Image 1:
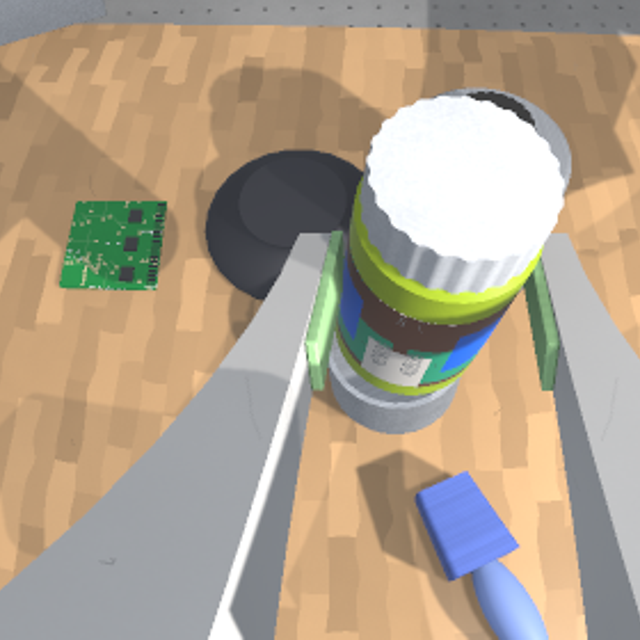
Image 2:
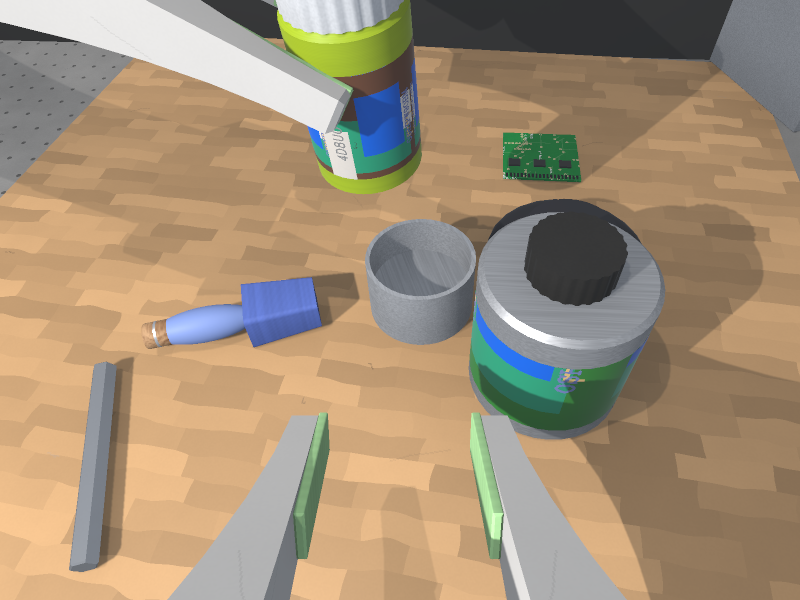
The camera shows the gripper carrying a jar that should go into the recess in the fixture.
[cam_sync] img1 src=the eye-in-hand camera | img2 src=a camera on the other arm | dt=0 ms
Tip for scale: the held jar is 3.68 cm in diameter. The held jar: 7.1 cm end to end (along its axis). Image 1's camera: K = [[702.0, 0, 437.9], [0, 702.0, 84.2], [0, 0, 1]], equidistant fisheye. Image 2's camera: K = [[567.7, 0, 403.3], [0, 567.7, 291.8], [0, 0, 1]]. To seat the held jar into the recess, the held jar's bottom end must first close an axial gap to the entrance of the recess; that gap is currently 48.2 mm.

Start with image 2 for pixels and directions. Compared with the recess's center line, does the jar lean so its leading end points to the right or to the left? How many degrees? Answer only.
Right, 3 degrees
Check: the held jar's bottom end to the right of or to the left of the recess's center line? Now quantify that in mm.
Left, 16.8 mm
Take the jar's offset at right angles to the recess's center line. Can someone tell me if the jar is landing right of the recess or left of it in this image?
It's landing left of it.
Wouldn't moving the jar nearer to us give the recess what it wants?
Yes
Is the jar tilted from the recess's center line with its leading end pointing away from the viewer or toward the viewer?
Away
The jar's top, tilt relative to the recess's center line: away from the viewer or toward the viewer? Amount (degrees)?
Toward, 6 degrees
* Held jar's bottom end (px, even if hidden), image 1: (406, 329)
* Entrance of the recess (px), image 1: (396, 341)
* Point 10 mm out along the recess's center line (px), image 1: (397, 329)
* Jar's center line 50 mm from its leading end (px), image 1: (444, 233)
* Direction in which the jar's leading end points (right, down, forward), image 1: [-0.19, 0.67, 0.72]
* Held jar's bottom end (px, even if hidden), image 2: (370, 160)
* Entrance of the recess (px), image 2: (420, 256)
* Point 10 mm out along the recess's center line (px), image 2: (420, 239)
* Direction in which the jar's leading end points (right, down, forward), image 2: [0.09, 0.56, 0.82]
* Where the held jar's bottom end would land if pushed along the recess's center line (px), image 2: (380, 254)
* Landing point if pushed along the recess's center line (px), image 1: (400, 390)
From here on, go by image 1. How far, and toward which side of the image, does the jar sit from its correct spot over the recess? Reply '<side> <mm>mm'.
right 2.5mm
